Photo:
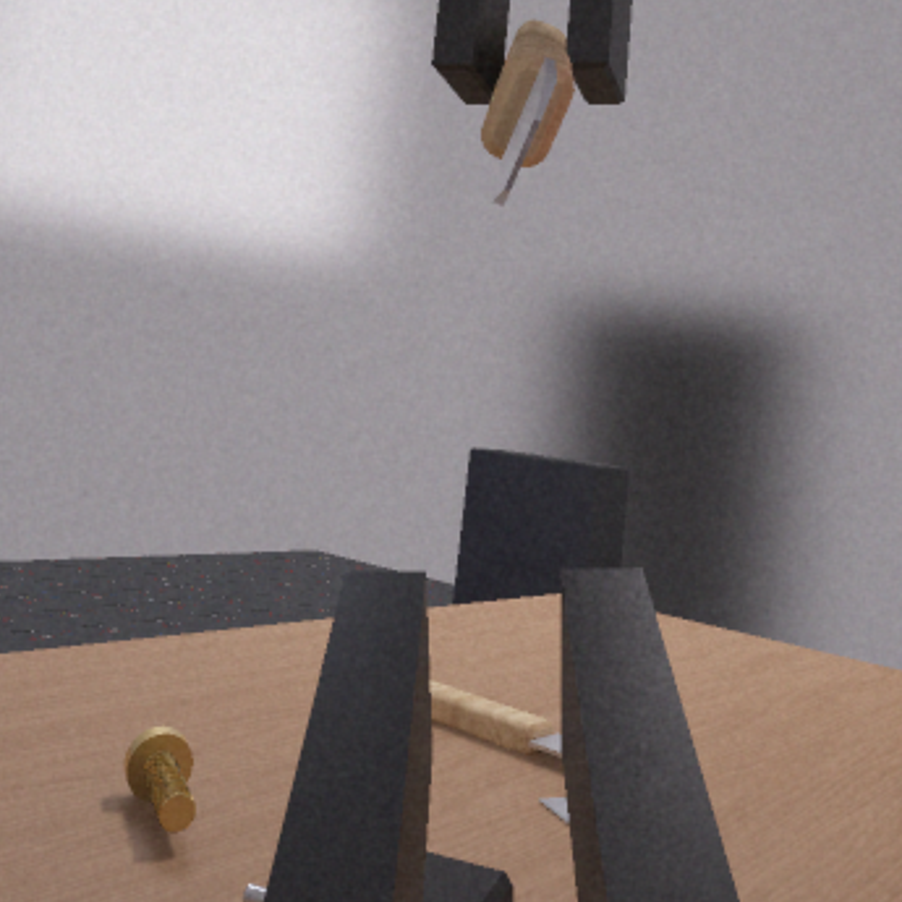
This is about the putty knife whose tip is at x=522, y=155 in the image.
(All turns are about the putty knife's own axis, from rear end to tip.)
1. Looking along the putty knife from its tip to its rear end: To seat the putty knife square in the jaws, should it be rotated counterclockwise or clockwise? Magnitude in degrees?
Counterclockwise, 25.1°

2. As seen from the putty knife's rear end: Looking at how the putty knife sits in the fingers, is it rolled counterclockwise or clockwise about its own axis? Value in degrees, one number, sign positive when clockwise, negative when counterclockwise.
-25.1

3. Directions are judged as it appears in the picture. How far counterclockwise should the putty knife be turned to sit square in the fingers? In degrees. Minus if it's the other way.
25.1

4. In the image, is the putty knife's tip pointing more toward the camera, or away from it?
Toward

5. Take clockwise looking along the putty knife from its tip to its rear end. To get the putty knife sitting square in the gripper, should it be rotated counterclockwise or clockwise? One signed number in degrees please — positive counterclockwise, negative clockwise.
25.1
